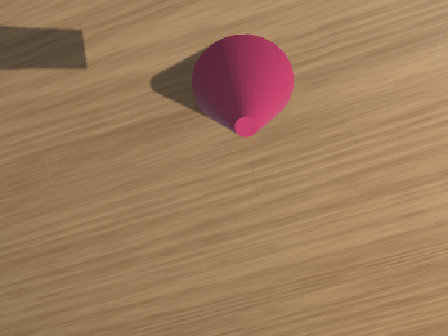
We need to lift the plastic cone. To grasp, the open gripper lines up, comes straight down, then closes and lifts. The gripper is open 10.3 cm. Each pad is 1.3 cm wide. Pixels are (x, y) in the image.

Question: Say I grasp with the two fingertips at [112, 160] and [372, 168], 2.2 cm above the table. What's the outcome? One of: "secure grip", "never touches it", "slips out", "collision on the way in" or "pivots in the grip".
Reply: never touches it
